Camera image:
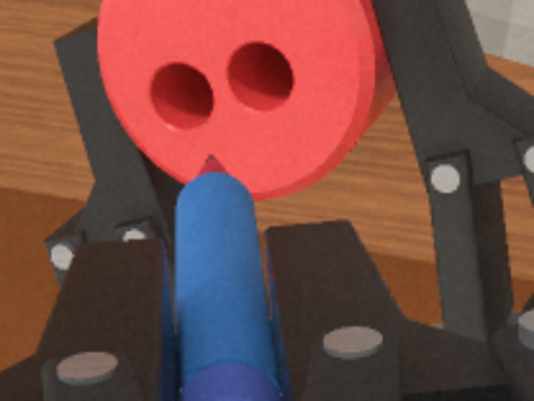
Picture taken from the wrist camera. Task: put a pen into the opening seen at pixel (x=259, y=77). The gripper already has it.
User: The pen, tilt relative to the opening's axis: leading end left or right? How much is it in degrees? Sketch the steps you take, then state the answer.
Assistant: Leading end at (211, 157)
50 mm back along its center line: (221, 292)
If it were straight, that would be at (54, 299)
The difference has a component of 155.8 px right
At about 8.35 px/mm, that's 155.8 / 8.35 = 18.7 mm
Its back end leans asin(18.7 / 50) = 22° that way, so its leading end points left
So: left, 22 degrees
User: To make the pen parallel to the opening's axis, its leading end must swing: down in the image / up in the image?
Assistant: up
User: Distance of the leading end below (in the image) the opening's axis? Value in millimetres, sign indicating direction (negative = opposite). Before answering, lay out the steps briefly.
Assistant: Leading end at (211, 157), opening at (259, 77)
Gap along the axis ≈ 22.8 mm
Pushed straight in, it lands at (262, 111)
Its miss has a component of 33.4 px down in the image
Scale that way ≈ 6.25 px/mm
Offset = 33.4 / 6.25 = 5.3 mm
So: 5.3
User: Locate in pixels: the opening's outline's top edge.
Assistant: (258, 43)
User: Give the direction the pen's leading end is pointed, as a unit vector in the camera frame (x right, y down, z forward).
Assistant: [-0.08, -0.42, 0.90]
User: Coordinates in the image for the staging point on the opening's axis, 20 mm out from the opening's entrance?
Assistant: (214, 115)
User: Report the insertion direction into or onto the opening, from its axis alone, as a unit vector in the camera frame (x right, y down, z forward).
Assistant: [0.30, -0.44, 0.85]
